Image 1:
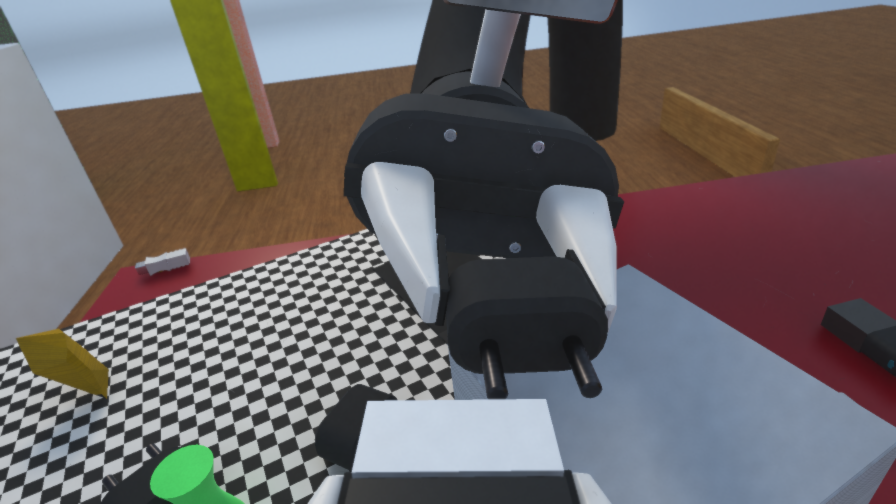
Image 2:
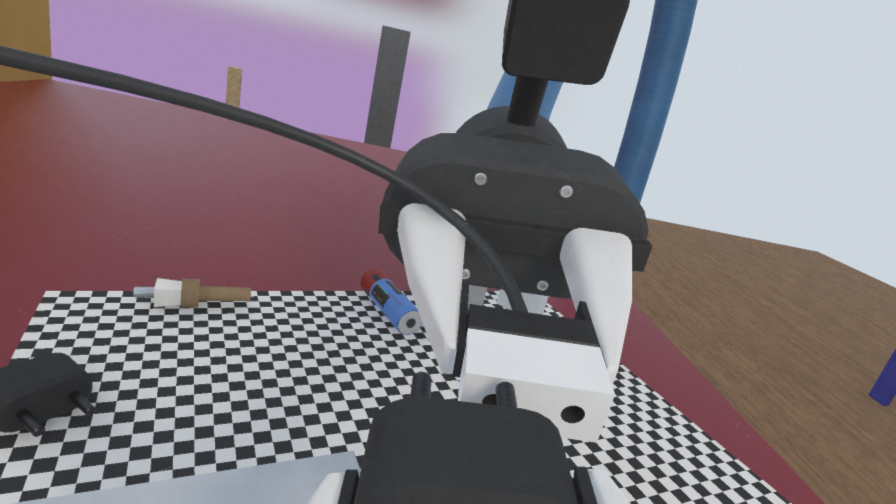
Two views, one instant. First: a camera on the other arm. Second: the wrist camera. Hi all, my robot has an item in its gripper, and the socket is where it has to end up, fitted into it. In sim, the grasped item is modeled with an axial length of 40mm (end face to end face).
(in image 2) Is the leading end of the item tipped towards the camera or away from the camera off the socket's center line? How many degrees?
3 degrees away
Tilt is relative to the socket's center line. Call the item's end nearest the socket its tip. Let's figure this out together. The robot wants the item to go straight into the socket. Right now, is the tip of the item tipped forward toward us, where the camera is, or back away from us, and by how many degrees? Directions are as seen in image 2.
Back away from us, 3 degrees.
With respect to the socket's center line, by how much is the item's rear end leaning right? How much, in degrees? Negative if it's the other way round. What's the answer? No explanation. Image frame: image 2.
3
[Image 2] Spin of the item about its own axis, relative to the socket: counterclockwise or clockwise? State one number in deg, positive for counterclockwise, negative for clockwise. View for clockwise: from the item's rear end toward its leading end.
0
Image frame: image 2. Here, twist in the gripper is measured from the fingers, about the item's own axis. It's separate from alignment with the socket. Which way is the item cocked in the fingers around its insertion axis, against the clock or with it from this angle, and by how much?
With the clock, 10°
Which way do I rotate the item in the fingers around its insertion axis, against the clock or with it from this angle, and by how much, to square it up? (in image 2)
Against the clock, 10°
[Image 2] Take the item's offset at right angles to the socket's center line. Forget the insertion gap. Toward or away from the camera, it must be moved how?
Away from the camera
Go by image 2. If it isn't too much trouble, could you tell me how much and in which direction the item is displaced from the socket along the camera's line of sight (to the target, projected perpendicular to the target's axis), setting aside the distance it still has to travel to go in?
10.4 mm toward the camera
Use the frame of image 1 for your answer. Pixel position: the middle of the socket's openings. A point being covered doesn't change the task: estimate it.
(457, 431)
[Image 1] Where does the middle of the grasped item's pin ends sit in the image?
(545, 394)
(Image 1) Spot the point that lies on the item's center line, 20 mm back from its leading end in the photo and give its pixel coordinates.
(527, 333)
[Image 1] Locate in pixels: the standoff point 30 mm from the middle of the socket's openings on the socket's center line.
(455, 345)
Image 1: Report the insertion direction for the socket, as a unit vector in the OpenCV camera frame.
[-0.01, 0.41, -0.91]
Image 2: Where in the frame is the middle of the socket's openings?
(533, 408)
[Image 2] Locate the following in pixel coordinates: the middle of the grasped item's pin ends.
(463, 382)
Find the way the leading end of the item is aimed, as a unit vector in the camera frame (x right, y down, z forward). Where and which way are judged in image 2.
[0.01, -0.41, 0.91]
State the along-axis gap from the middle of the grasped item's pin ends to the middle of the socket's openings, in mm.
2.5
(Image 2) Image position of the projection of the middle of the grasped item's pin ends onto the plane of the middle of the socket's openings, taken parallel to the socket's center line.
(463, 375)
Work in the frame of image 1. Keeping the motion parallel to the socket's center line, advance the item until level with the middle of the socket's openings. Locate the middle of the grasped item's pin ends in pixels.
(547, 402)
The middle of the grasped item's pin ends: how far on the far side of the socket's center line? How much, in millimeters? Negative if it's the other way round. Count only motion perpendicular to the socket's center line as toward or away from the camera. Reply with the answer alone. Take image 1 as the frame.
-4.8
